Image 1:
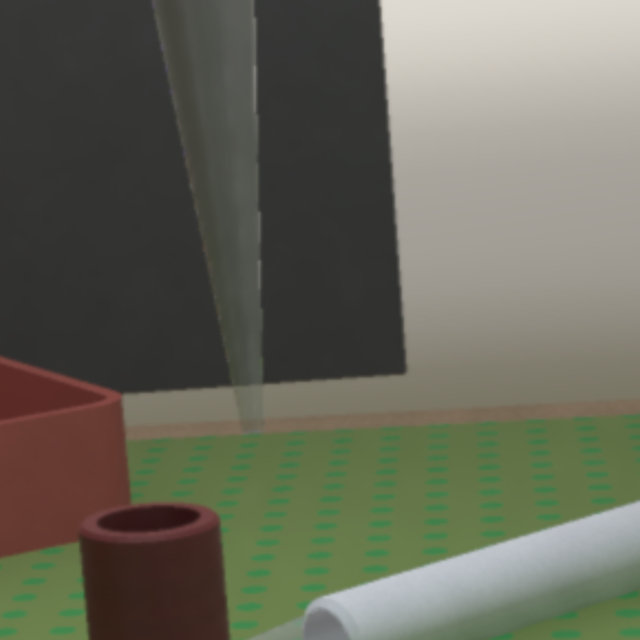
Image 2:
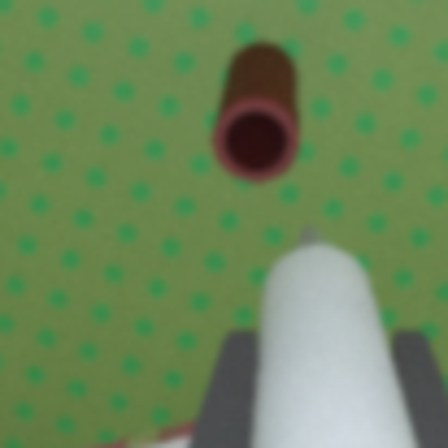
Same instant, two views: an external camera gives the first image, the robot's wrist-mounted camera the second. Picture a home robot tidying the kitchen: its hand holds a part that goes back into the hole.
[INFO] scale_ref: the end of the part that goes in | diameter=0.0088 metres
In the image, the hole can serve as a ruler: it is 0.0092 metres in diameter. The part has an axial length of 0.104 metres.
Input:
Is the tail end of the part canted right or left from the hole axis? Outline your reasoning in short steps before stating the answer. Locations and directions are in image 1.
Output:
Tip at (253, 431)
30 mm back along its center line: (212, 74)
If it were straight, that would be at (223, 73)
The difference has a component of 10.7 px left
At about 12.28 px/mm, that's 10.7 / 12.28 = 0.9 mm
Its tail end leans asin(0.9 / 30) = 2° that way, so its tip points right
=> Left
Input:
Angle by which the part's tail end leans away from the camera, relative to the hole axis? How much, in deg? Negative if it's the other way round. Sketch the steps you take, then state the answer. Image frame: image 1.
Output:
If it were straight, the part would be seen about 77° from end-on
It's seen about 85° from end-on
Its tail end leans 85 - 77 = 8° away from the camera, so its tip points toward the camera
=> +8
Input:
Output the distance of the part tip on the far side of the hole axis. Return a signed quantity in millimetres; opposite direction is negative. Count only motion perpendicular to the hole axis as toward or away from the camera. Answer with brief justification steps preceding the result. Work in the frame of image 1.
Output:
Image 1: tip at (253, 431), hole at (148, 518)
Image 2: tip at (309, 229), hole at (255, 141)
Let g be the gap along the axis, d the offset away from image 1's camera, and s the offset to the right in image 1
s ≈ 9.5 mm
In image 1 it looks 6.6 mm out along the axis: 0.97 g + 0.25 d - 0.01 s = 6.6
In image 2 it looks 11.5 mm out along the axis: 0.25 g - 0.96 d + 0.12 s = 11.5
Solving: g = 9.1 mm, d = -8.4 mm
=> -8.4
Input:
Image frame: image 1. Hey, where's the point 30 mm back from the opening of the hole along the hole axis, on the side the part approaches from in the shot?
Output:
(118, 182)
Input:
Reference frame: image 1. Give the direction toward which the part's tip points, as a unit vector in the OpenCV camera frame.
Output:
[0.12, 0.99, 0.02]
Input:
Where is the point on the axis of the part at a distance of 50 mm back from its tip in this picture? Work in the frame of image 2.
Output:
(319, 323)
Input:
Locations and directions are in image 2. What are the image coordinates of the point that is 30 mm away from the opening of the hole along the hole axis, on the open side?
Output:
(250, 204)
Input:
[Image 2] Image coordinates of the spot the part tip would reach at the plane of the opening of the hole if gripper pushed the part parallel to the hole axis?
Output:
(308, 209)
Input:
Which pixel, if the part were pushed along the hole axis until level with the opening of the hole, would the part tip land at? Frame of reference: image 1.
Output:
(261, 535)
